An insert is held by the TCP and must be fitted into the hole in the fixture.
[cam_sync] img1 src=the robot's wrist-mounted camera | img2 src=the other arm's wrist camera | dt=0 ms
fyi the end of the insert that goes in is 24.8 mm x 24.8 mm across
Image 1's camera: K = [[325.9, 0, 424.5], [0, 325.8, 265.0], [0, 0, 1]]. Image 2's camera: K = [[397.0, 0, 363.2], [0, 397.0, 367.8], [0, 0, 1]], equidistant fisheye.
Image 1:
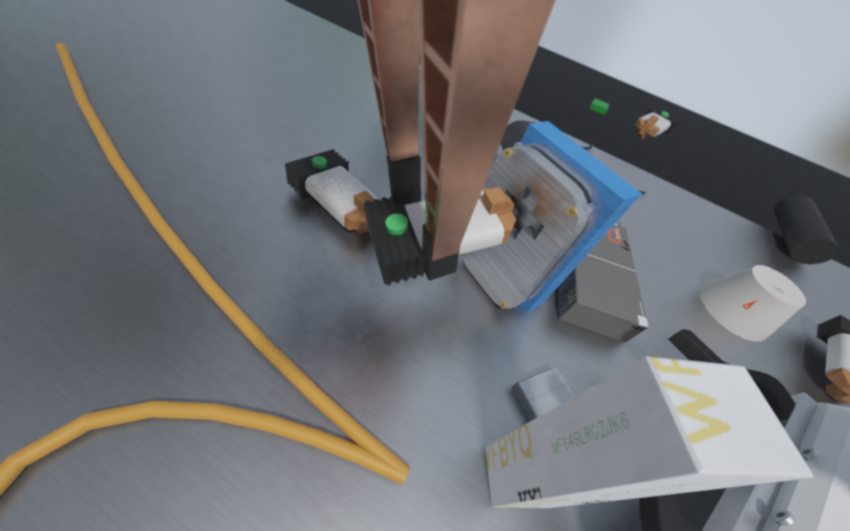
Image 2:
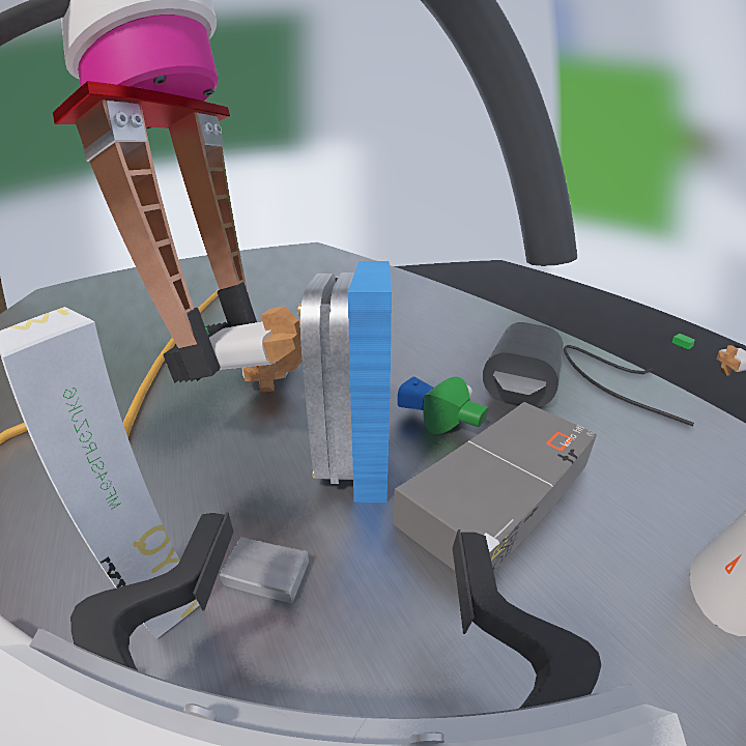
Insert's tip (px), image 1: x=508, y=212
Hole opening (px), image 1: x=520, y=214
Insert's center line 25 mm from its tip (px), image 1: x=455, y=224
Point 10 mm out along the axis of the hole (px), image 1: x=504, y=219
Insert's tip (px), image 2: x=300, y=337
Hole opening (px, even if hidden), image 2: x=314, y=341
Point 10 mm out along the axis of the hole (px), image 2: x=289, y=341
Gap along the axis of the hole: 5.9 mm
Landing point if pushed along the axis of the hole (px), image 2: x=315, y=337
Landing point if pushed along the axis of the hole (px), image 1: x=517, y=209

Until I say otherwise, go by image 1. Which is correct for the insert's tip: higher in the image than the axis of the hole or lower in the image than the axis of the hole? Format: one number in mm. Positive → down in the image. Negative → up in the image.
-2.6

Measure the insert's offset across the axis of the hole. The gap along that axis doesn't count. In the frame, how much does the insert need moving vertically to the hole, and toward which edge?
2.6 mm, toward the bottom edge

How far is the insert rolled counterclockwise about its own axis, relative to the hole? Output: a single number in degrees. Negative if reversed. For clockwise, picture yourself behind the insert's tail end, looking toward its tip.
-1

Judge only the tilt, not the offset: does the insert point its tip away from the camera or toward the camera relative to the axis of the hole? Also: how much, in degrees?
18 degrees toward

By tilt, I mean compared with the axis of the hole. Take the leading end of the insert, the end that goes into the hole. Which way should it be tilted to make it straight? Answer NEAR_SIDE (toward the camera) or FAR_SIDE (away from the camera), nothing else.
FAR_SIDE
